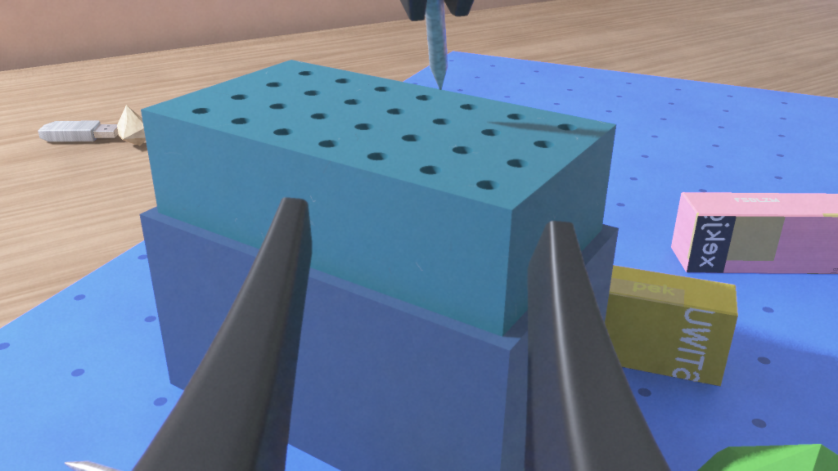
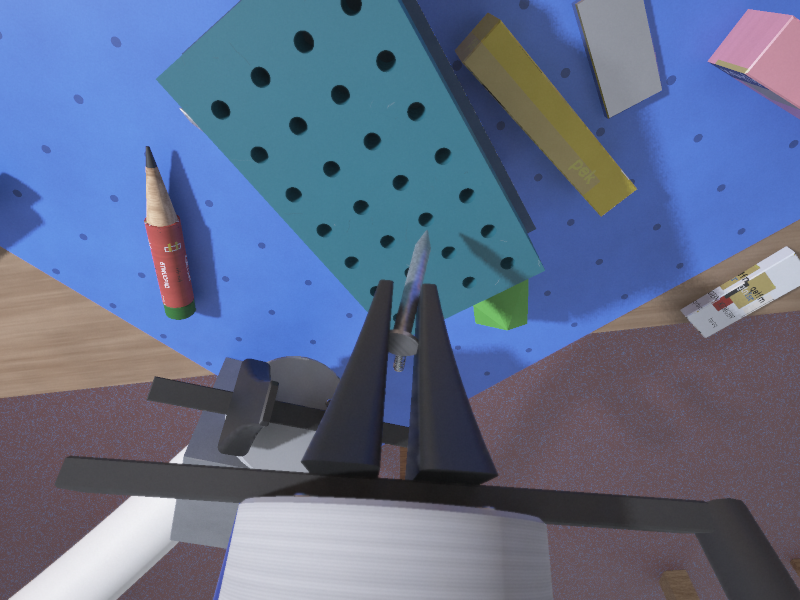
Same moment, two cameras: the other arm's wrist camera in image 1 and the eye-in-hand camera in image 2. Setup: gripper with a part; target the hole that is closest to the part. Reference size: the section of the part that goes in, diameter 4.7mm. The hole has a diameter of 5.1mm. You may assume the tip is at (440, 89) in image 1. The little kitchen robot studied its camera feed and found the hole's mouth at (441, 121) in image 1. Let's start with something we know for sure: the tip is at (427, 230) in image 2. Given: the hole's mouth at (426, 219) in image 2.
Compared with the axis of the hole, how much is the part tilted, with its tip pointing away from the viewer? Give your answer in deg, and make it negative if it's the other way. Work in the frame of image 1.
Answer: +18.6
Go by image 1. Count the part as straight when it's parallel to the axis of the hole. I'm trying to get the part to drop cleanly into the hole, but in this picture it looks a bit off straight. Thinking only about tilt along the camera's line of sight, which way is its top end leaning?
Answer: Toward the camera
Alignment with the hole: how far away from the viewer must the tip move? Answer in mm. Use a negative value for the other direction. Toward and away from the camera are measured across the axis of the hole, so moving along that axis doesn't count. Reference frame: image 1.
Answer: -0.6
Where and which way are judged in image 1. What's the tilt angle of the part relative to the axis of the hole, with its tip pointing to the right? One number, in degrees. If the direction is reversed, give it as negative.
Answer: +4.6
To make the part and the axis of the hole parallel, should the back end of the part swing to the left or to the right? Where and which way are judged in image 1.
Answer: right
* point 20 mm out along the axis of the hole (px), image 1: (443, 46)
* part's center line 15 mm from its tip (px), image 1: (436, 39)
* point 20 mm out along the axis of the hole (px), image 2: (430, 252)
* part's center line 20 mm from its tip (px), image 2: (414, 280)
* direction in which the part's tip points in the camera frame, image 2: [0.20, -0.77, 0.60]
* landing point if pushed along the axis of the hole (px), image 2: (425, 217)
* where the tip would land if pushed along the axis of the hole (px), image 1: (439, 120)
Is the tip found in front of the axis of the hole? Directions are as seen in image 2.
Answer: yes
